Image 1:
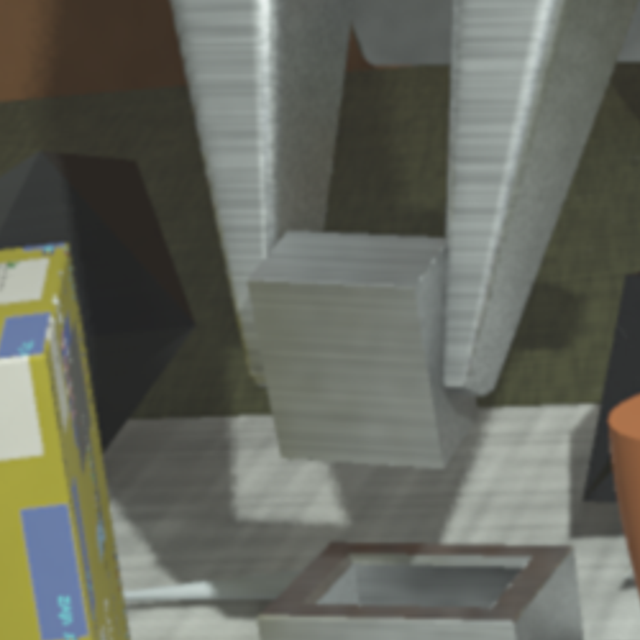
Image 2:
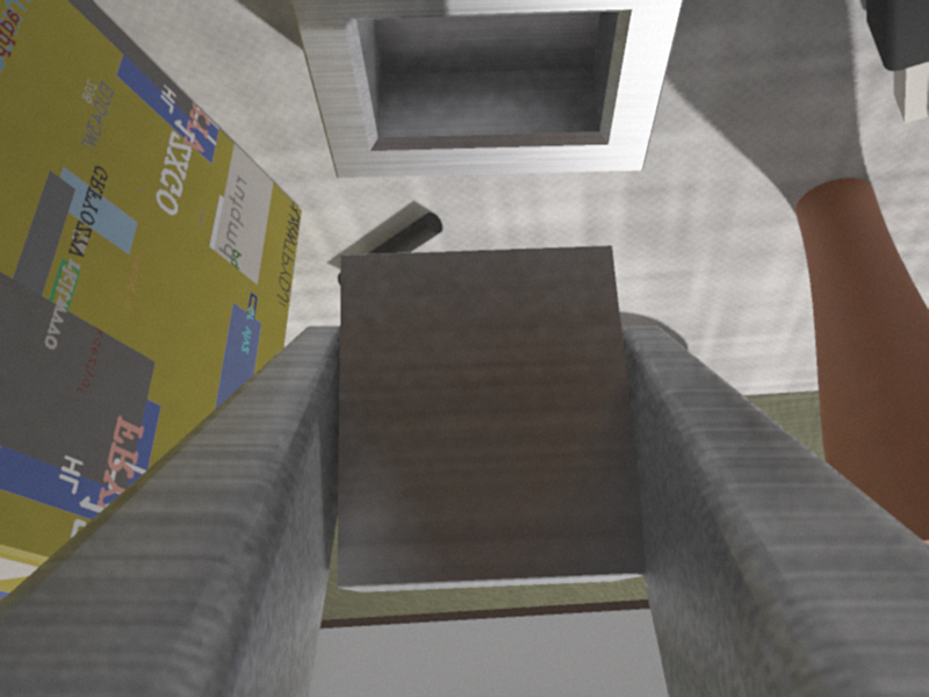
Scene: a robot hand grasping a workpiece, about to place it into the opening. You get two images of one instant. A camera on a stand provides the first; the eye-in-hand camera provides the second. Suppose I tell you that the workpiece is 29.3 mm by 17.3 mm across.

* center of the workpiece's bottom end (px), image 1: [380, 437]
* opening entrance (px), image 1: [418, 580]
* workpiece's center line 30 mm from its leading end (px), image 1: [353, 281]
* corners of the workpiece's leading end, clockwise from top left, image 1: [319, 407], [478, 416], [443, 469], [280, 458]
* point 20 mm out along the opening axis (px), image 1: [404, 472]
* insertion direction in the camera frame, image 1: [0.07, 0.95, 0.31]
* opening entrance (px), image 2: [487, 87]
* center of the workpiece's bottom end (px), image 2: [475, 281]
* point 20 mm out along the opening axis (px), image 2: [490, 206]
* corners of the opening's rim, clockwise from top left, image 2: [355, 27], [619, 18], [600, 138], [377, 144]
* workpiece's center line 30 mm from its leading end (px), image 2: [488, 541]
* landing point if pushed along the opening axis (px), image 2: [473, 111]
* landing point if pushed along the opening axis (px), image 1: [399, 589]

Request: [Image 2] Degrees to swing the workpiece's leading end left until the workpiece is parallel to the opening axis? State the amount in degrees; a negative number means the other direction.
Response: -2

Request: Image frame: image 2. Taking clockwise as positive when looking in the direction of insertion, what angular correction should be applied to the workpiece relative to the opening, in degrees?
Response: -2°

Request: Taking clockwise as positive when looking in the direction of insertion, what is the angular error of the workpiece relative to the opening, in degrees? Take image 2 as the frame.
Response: 2°

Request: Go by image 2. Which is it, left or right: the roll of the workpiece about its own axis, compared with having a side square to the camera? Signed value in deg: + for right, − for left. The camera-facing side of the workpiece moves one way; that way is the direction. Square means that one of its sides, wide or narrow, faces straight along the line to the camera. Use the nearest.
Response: 2

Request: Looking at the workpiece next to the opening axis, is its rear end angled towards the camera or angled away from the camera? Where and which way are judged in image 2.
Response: away

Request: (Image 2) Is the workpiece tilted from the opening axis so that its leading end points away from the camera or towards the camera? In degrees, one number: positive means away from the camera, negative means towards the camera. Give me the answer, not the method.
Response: -11

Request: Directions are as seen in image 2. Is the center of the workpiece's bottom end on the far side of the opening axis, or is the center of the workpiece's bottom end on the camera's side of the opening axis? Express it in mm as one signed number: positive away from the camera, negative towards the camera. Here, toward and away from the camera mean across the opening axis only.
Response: 4

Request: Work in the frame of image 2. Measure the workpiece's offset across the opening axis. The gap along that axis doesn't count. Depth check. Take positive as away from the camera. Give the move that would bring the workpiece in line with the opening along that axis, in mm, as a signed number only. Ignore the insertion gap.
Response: -4

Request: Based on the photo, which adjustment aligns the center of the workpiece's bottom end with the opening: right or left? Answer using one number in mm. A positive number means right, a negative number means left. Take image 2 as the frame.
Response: 2

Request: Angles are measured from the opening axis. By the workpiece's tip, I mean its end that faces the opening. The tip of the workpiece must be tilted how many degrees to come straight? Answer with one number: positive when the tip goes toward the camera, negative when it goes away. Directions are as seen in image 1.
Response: +11°

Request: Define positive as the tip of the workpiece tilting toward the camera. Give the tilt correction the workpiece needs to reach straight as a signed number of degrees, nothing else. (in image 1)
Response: 11
